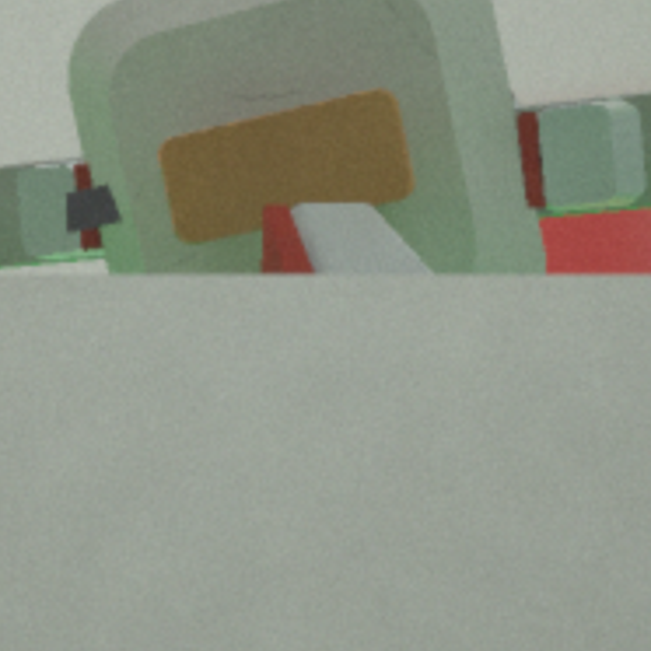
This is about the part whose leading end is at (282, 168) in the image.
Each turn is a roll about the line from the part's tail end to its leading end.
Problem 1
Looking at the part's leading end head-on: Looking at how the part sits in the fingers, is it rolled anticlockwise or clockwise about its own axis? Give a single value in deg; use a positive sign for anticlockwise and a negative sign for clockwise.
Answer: 6

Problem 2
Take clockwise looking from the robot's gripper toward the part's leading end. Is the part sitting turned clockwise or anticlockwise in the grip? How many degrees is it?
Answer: Clockwise, 6 deg

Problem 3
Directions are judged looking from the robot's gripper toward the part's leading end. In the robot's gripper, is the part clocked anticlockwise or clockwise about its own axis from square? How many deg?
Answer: Clockwise, 6 deg
